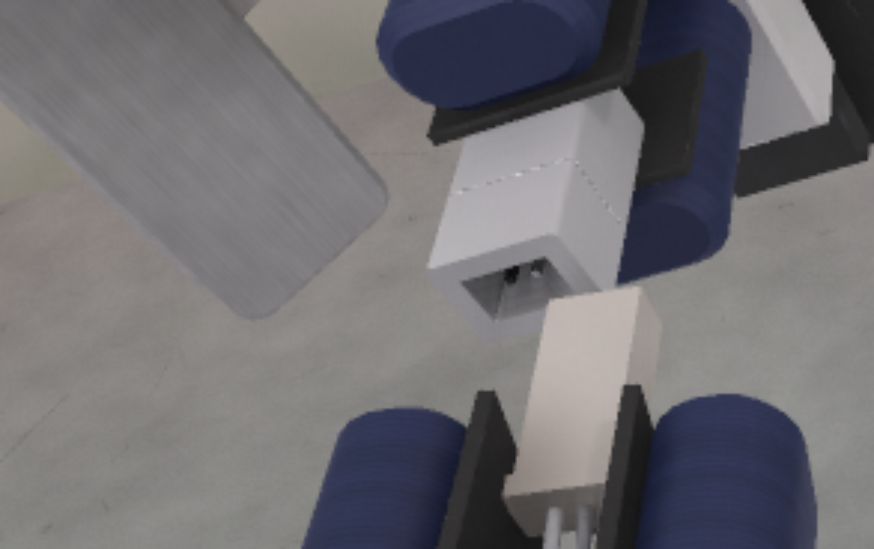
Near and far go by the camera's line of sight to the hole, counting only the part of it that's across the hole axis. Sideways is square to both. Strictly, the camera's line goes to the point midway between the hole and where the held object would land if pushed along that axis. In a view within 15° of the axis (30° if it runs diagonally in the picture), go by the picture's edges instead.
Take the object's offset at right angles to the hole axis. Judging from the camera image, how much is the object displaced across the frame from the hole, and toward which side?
7.2 mm toward the right
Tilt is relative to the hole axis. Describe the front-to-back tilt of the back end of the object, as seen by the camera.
Leaning away from the camera
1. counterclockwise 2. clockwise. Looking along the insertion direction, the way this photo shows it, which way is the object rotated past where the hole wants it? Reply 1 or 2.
2
